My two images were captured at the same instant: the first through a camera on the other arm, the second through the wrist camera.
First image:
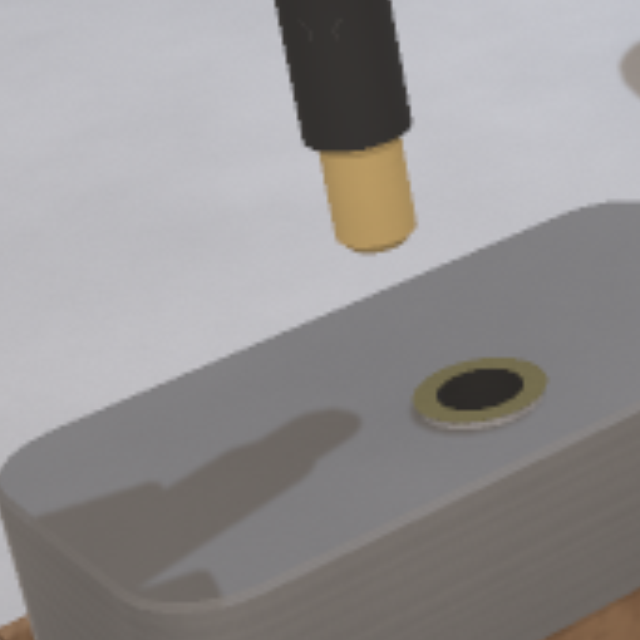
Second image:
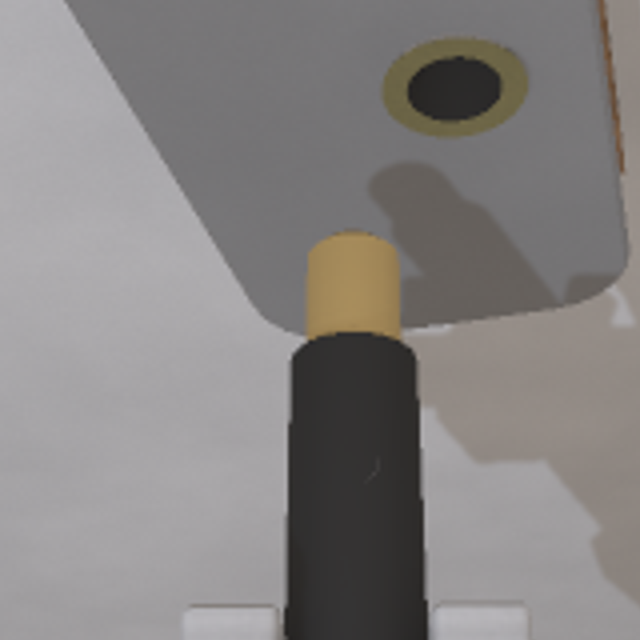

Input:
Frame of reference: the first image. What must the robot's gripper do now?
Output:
Move the gripped round plug 0.0086 m to the right and 0.0093 m toward the viewer. Then guide it straight in.
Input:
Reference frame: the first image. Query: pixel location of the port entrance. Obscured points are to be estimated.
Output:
(480, 389)
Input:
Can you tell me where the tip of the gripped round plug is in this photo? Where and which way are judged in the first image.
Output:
(378, 241)
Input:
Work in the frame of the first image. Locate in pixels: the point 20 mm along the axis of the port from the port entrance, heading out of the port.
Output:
(453, 234)
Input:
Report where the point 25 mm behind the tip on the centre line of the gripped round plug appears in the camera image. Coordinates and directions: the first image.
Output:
(340, 40)
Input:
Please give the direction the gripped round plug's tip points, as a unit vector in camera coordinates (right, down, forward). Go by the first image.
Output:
[0.12, 0.89, 0.44]
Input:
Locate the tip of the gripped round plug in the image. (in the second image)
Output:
(352, 249)
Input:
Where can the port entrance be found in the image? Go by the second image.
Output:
(454, 90)
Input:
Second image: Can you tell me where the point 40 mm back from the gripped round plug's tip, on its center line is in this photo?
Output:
(356, 618)
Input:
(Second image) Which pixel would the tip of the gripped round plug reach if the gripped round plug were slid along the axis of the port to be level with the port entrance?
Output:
(351, 126)
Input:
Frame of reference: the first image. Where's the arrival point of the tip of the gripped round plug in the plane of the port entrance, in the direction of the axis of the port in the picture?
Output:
(402, 367)
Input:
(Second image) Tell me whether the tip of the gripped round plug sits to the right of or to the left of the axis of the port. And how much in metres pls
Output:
left, 0.0115 m
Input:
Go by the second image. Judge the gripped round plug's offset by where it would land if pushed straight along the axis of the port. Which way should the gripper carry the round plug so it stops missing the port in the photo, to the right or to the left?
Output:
It should carry it to the right.
